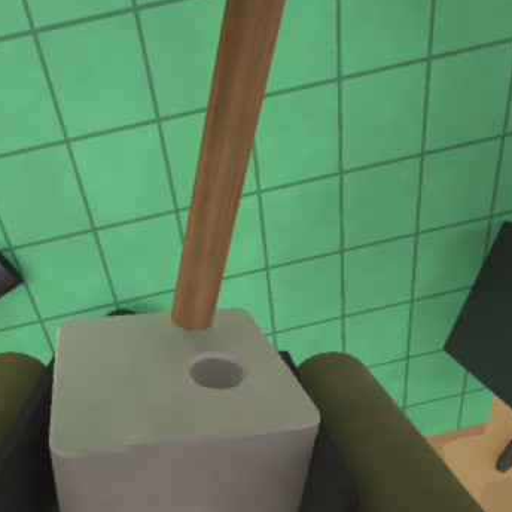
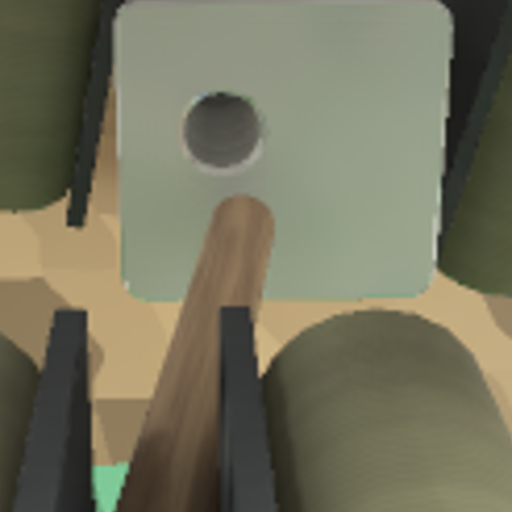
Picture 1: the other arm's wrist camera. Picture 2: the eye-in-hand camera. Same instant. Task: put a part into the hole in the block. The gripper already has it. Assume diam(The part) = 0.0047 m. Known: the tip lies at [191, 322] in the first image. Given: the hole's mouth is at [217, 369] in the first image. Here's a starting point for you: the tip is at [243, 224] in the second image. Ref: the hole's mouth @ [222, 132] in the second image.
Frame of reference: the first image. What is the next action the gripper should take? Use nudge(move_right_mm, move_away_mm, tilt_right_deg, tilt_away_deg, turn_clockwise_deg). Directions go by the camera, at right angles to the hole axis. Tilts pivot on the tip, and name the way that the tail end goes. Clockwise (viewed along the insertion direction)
nudge(3.0, -5.5, -8, -2, 0)
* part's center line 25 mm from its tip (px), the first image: [242, 63]
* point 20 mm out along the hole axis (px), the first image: [233, 163]
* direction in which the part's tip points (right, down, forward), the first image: [-0.17, 0.87, 0.47]
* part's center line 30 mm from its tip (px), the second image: [187, 435]
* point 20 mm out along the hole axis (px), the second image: [233, 236]
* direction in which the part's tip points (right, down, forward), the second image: [0.11, -0.38, 0.92]
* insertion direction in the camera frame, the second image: [-0.03, -0.39, 0.92]
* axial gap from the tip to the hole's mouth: 2.2 mm
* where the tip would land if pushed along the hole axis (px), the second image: [241, 213]
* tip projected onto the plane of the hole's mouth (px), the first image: [190, 339]

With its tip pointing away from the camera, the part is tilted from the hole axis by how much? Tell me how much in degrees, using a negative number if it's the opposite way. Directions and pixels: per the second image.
1.3
